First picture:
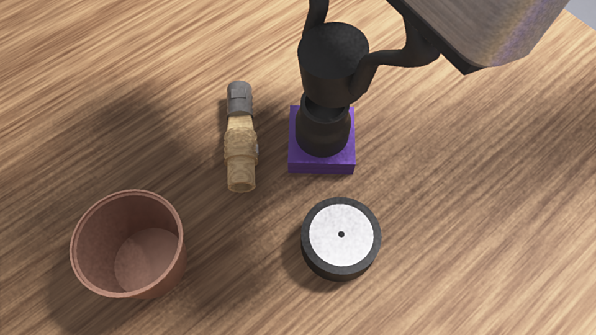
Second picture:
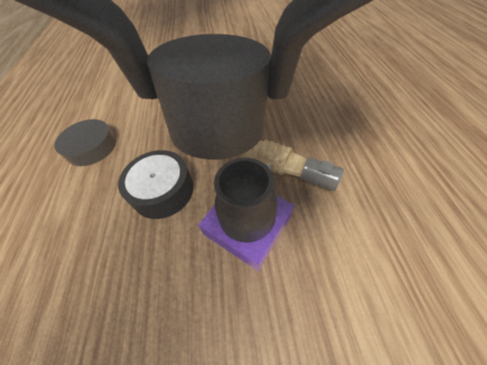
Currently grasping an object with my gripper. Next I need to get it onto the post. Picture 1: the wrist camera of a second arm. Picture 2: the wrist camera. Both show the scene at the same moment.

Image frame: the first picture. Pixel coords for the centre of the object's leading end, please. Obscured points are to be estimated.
(334, 80)

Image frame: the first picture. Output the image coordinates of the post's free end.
(325, 101)

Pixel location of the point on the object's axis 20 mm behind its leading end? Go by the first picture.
(333, 55)

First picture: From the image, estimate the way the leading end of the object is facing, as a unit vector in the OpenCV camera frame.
[0.10, 0.43, 0.90]

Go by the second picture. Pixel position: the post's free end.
(243, 180)

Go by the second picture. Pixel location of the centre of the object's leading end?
(217, 127)

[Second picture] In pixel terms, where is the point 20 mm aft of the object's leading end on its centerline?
(211, 69)

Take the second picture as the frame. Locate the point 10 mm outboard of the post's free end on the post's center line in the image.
(242, 166)

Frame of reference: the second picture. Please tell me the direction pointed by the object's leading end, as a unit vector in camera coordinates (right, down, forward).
[0.00, 0.64, 0.77]

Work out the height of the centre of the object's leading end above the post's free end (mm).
31 mm

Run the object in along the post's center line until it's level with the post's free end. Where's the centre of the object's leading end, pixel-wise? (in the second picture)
(227, 178)

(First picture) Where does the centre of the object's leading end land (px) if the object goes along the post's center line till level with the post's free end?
(330, 113)

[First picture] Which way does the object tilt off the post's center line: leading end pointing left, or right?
right

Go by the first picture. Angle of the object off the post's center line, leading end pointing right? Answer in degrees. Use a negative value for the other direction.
7

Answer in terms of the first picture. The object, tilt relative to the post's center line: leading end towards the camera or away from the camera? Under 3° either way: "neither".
neither

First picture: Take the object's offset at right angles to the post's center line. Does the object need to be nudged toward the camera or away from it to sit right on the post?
Away from it

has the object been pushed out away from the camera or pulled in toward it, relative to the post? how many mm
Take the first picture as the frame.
pulled in toward the camera, 7 mm

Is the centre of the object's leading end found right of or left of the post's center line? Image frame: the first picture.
right

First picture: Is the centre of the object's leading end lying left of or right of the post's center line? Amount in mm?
right, 4 mm
